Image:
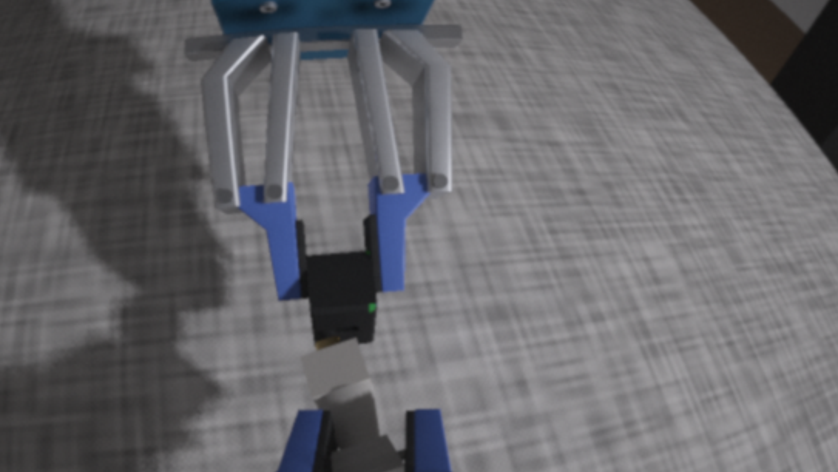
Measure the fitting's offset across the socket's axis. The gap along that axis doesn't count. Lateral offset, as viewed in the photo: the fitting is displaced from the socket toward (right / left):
Left
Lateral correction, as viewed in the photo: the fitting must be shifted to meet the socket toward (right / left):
Right
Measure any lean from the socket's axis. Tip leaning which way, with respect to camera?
Away from the camera.
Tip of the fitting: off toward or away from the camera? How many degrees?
Away, 3°
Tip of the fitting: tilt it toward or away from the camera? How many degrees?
Toward, 3°
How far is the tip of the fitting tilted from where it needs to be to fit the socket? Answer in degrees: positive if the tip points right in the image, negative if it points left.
-11°
